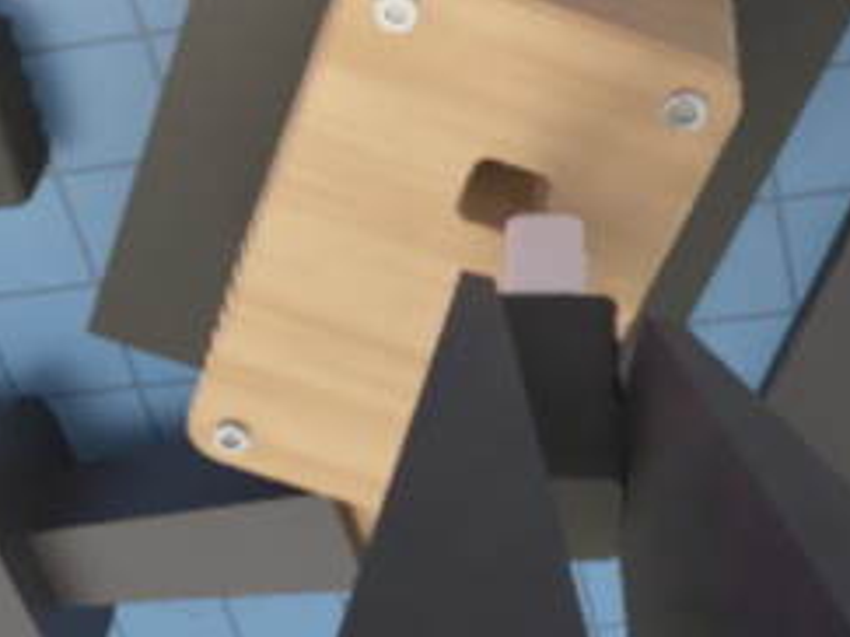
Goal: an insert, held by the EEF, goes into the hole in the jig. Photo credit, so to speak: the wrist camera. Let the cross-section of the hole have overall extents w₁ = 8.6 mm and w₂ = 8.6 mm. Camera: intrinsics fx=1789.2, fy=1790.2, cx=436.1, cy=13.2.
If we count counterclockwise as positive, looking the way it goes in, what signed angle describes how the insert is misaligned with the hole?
20°
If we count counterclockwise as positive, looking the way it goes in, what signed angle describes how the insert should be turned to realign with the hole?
-20°
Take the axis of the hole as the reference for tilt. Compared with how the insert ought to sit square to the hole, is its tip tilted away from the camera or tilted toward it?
Toward it
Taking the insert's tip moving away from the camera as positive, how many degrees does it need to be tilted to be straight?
8°
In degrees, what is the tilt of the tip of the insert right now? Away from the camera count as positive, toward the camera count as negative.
-8°
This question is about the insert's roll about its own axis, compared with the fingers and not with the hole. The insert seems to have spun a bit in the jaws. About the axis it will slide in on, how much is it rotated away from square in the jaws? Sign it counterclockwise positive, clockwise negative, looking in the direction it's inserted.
13°
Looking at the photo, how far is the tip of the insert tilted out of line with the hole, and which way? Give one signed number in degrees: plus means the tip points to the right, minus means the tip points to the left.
-4°
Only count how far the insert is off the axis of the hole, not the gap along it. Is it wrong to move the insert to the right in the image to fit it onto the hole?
Yes
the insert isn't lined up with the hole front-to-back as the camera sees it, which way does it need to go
forward, toward the camera
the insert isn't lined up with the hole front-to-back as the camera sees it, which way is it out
back, away from the camera
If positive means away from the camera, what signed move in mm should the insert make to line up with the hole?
-4.3 mm
